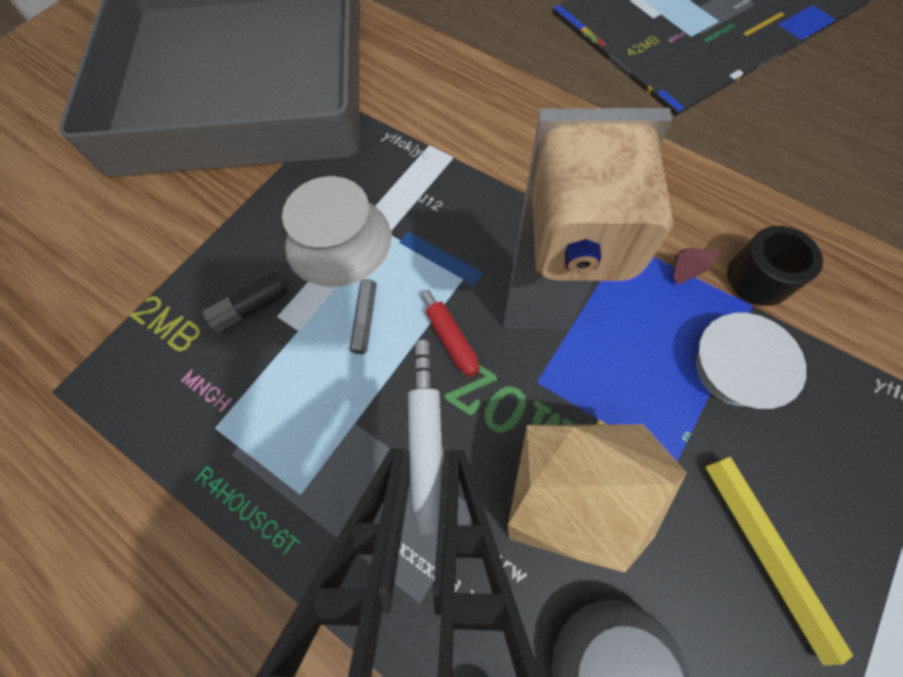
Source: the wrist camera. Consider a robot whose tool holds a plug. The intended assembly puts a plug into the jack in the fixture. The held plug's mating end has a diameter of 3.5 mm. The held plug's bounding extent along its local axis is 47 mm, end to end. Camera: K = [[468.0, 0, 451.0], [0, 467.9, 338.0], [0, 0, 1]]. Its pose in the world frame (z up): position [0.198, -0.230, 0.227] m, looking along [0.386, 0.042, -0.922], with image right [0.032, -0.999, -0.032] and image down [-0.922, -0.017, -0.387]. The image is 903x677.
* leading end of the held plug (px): (421, 341)
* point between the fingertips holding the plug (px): (427, 459)
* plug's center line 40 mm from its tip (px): (427, 501)
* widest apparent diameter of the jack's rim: 15 px
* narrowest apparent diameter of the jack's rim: 8 px
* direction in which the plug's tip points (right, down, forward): [-0.05, -0.94, 0.35]
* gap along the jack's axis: 19.3 mm
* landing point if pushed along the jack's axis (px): (425, 277)
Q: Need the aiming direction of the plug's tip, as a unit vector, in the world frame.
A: [1.00, 0.08, 0.04]
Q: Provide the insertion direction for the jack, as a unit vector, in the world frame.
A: [1.00, 0.00, 0.00]
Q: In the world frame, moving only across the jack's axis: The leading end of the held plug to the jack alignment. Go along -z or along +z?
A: +z
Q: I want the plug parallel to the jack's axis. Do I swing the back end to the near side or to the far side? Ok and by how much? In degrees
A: near side, 3°
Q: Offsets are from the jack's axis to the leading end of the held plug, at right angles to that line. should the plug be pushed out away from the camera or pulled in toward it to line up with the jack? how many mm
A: pulled in toward the camera, 4.5 mm
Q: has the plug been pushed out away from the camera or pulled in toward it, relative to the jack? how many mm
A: pushed out away from the camera, 4.5 mm
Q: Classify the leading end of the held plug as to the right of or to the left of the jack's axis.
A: left
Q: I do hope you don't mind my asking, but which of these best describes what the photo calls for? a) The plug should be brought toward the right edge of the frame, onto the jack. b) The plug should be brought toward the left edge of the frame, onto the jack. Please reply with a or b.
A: a
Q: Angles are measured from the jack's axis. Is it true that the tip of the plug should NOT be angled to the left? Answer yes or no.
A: yes
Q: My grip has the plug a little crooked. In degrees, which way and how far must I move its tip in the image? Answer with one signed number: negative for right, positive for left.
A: -5°
